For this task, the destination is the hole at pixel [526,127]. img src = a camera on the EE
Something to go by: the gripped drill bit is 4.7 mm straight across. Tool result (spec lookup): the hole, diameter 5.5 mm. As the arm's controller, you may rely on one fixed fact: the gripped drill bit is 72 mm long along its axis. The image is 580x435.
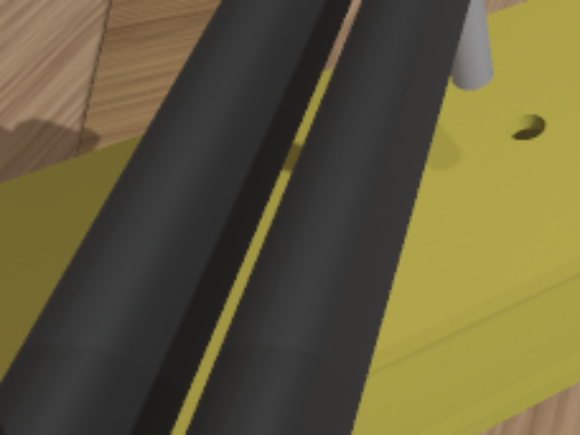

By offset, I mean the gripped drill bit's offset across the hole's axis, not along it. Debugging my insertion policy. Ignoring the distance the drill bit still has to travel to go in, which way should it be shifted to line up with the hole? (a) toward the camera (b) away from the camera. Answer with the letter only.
b
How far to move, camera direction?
19.2 mm away from the camera.
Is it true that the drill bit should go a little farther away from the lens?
Yes
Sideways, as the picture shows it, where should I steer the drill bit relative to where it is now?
Further right
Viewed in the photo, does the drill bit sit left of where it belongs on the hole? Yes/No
Yes
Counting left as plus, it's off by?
5.7 mm
